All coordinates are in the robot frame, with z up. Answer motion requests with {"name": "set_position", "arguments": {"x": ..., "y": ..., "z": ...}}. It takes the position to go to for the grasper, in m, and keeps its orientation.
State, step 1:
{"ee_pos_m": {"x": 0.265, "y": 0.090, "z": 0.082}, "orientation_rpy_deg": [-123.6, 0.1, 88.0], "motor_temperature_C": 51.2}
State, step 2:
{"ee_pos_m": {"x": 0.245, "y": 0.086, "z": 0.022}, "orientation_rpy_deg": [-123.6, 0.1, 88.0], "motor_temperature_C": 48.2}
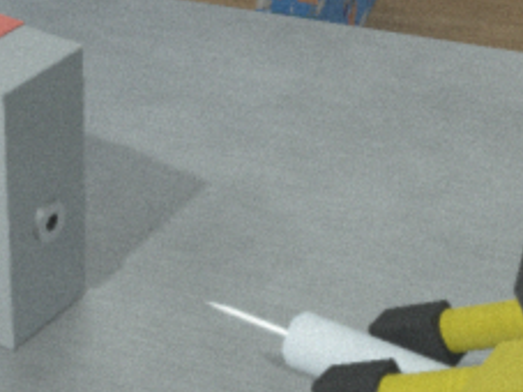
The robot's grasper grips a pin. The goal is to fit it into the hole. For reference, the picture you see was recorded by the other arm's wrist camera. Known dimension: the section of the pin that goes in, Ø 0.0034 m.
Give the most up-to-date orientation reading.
[-123.6, 0.1, 88.0]
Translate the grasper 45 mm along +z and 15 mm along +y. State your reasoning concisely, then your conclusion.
Now at {"x": 0.245, "y": 0.086, "z": 0.022}
Move by {"x": 0.000, "y": 0.015, "z": 0.045}
x: 0.245 + 0.000 = 0.245
y: 0.086 + 0.015 = 0.101
z: 0.022 + 0.045 = 0.067
Answer: {"name": "set_position", "arguments": {"x": 0.245, "y": 0.101, "z": 0.067}}
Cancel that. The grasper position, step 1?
{"x": 0.265, "y": 0.090, "z": 0.082}
